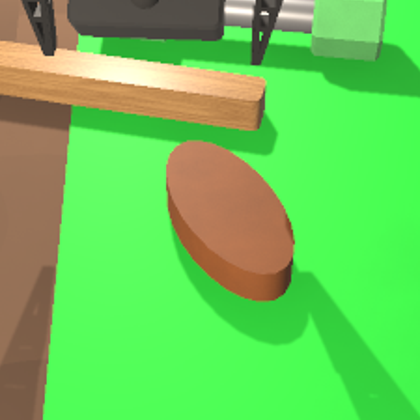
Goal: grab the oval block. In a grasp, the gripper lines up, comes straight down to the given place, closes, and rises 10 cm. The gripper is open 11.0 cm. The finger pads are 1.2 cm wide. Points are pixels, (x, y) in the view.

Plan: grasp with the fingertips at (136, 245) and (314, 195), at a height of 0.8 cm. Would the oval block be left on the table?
No.
